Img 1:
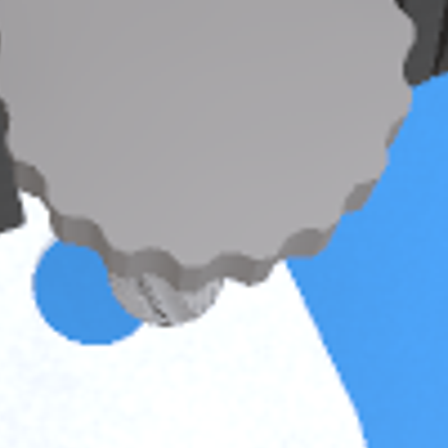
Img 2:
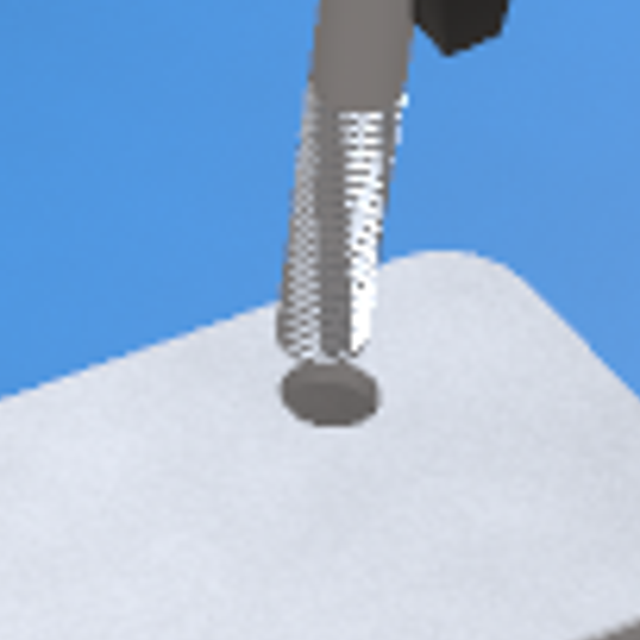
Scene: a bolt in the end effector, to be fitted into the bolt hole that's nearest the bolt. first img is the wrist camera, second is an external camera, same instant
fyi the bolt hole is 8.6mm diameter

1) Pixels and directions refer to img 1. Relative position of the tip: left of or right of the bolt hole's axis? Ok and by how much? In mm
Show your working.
Tip at [165, 269], bolt hole at [95, 282]
Gap along the axis ≈ 2.3 mm
Pushed straight in, it lands at [164, 275]
Its miss has a component of 68.9 px right
Scale that way ≈ 14.87 px/mm
Offset = 68.9 / 14.87 = 4.6 mm
Answer: 4.6 mm right
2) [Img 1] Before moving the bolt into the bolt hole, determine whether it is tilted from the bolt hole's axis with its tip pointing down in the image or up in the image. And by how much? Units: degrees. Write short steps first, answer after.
Tip at [165, 269]
50 mm back along its center line: [199, 72]
If it were straight, that would be at [199, 72]
The difference has a component of 0.0 px up in the image
At about 21.47 px/mm, that's 0.0 / 21.47 = 0.0 mm
Its tail end leans asin(0.0 / 50) = 0° that way
Answer: 0 degrees
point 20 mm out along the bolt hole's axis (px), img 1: [96, 223]
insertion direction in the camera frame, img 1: [-0.06, 0.07, 1.00]
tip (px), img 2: [319, 337]
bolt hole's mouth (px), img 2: [330, 393]
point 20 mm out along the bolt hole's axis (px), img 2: [357, 212]
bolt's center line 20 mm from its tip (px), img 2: [346, 154]
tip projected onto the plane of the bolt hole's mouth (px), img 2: [316, 356]
